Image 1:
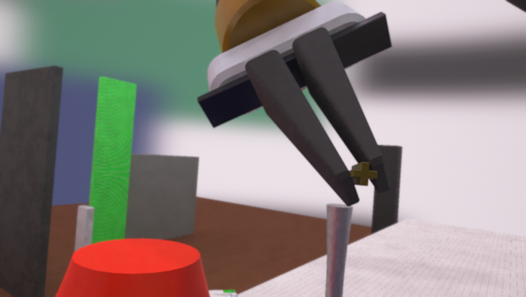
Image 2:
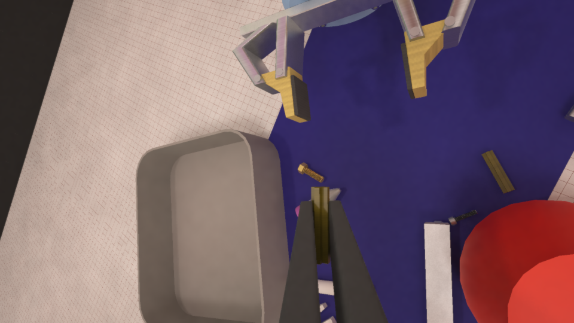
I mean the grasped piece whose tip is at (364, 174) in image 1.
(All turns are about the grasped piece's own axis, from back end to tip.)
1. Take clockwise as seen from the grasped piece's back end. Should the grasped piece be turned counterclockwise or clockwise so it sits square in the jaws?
clockwise
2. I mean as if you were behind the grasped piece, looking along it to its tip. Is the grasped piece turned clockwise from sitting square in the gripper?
no
